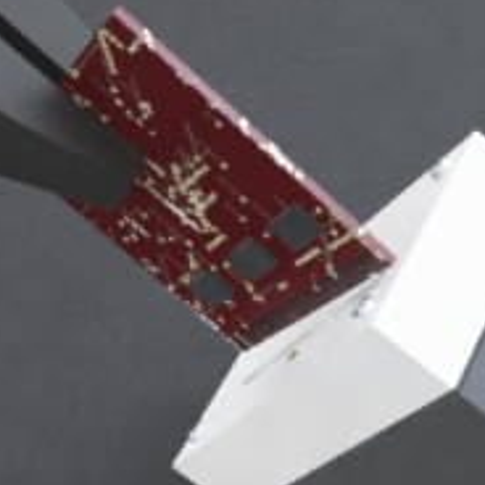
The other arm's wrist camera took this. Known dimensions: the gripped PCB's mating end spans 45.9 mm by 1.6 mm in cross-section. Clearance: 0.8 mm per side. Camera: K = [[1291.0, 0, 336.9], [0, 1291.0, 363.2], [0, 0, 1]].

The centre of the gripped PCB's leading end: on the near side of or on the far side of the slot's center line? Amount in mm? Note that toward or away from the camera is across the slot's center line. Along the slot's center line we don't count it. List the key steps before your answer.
Leading end at [314, 310], slot at [305, 336]
Gap along the axis ≈ 2.3 mm
Pushed straight in, it lands at [326, 319]
Its miss has a component of 6.3 px to the near side
Scale that way ≈ 1.23 px/mm
Offset = 6.3 / 1.23 = 5.1 mm
So: Near side, 5.1 mm
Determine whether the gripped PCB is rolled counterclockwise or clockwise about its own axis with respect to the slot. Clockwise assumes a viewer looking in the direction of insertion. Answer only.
Clockwise
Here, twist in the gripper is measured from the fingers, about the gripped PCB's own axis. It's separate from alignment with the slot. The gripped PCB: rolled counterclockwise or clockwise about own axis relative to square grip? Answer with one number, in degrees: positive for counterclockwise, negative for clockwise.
-19
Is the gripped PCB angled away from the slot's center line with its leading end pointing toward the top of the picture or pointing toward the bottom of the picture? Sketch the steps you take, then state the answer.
Leading end at [314, 310]
50 mm back along its center line: [60, 88]
If it were straight, that would be at [48, 103]
The difference has a component of 18.5 px toward the top of the picture
At about 6.87 px/mm, that's 18.5 / 6.87 = 2.7 mm
Its rear end leans asin(2.7 / 50) = 3° that way, so its leading end points toward the bottom of the picture
So: Down
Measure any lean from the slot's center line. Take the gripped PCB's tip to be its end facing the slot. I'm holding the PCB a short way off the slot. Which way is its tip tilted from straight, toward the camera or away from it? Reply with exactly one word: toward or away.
away
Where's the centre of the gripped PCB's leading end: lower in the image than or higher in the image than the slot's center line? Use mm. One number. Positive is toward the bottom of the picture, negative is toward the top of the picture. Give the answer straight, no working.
-4.1
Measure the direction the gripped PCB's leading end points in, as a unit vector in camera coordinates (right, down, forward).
[0.73, 0.63, 0.25]
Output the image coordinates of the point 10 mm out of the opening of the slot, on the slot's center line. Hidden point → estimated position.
[255, 298]
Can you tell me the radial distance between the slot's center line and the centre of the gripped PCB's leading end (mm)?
6.5 mm
